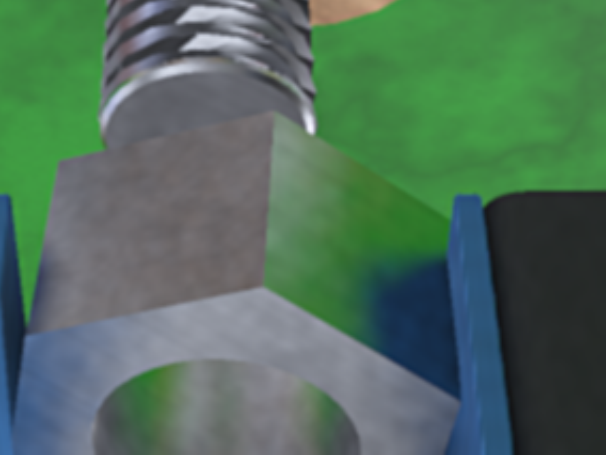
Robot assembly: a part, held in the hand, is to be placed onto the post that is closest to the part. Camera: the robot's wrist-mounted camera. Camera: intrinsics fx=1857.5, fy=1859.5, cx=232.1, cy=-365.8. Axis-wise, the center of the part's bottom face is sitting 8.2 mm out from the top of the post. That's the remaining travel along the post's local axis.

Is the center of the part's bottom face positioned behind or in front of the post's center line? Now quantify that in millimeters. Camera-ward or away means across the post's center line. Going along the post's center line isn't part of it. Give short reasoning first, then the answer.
Leading end at (239, 261), post at (206, 137)
Gap along the axis ≈ 8.2 mm
Pushed straight on, it lands at (239, 125)
Its miss has a component of 11.6 px toward the viewer
Scale that way ≈ 11.75 px/mm
Offset = 11.6 / 11.75 = 1.0 mm
=> in front, 1.0 mm
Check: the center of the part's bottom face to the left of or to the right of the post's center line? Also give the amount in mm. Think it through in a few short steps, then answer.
Leading end at (239, 261), post at (206, 137)
Gap along the axis ≈ 8.2 mm
Pushed straight on, it lands at (239, 125)
Its miss has a component of 32.7 px to the right
Scale that way ≈ 18.71 px/mm
Offset = 32.7 / 18.71 = 1.7 mm
=> right, 1.7 mm
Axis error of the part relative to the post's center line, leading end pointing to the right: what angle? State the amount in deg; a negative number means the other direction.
4
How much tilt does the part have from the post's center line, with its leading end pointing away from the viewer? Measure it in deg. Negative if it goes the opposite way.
6
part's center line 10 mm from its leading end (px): (225, 441)
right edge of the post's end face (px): (313, 137)
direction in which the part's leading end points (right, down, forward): [0.07, -0.53, 0.85]
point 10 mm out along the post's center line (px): (204, 304)
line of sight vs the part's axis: 51°
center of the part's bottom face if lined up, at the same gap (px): (204, 272)
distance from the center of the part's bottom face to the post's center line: 2.0 mm
